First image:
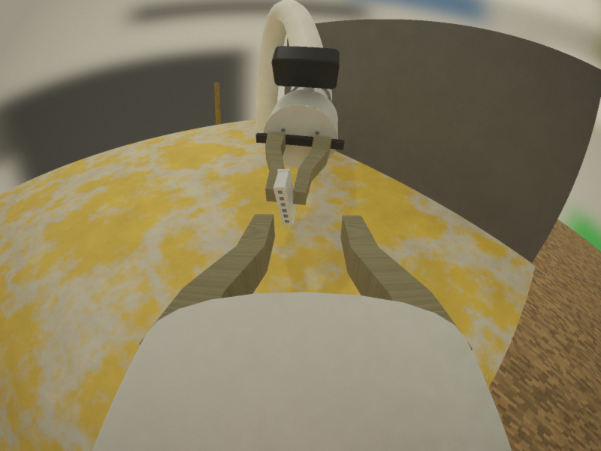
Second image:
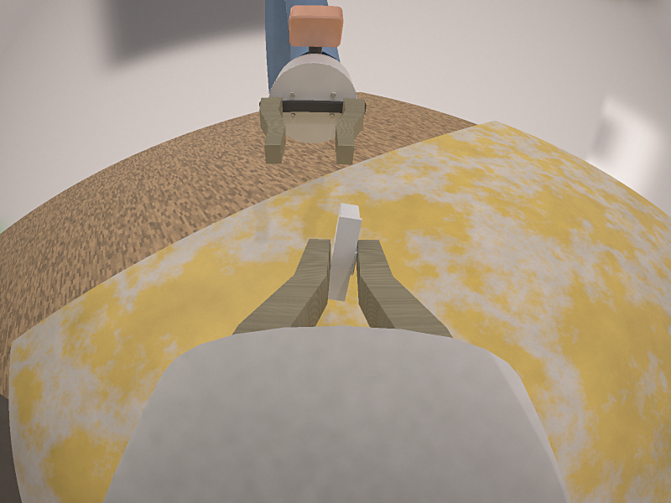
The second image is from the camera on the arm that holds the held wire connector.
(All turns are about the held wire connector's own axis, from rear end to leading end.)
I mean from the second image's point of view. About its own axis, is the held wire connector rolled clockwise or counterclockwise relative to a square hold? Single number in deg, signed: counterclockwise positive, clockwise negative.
-9
